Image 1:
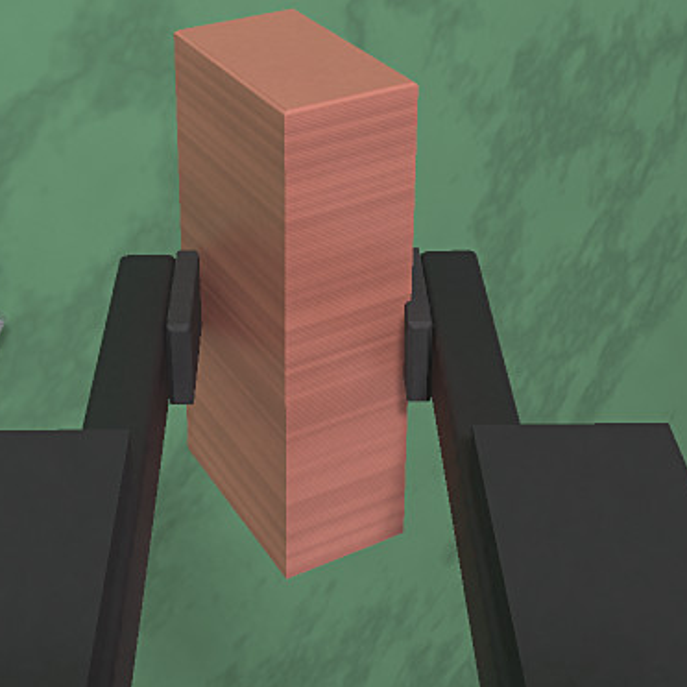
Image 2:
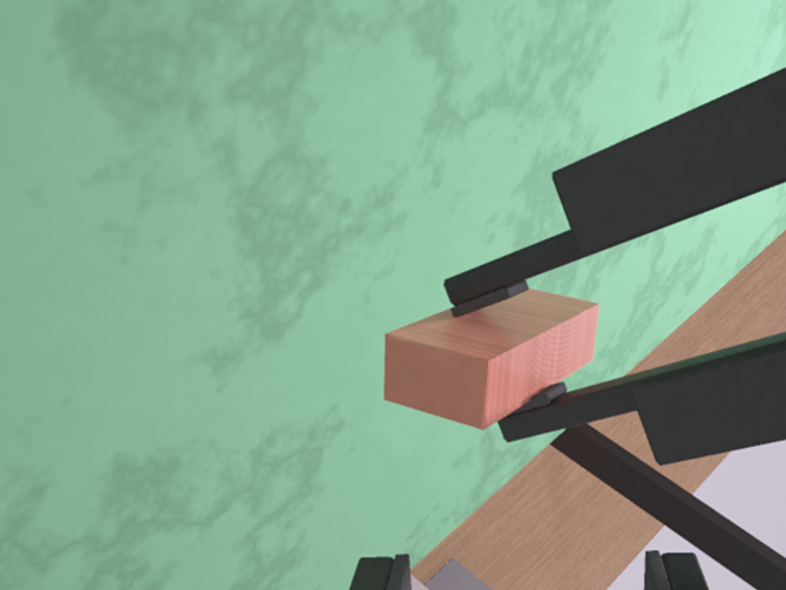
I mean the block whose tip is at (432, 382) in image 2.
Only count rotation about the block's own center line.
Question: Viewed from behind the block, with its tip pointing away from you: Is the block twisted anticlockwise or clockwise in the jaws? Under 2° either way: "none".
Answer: anticlockwise
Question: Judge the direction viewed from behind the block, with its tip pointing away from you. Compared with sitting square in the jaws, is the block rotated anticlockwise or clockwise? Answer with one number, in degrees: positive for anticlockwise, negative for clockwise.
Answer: 29
